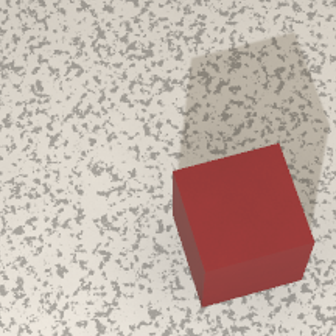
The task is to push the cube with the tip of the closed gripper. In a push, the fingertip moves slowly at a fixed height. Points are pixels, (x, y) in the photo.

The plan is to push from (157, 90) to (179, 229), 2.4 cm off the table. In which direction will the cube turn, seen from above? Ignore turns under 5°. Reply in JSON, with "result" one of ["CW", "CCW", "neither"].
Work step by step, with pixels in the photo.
In the photo, it goes mostly down.
The center of mass is at (239, 227). Projected to the push's height, it's at (240, 220).
The push's line passes left of the center of mass.
Pushing down, left of the center of mass, turns it counterclockwise.
Answer: {"result": "CCW"}
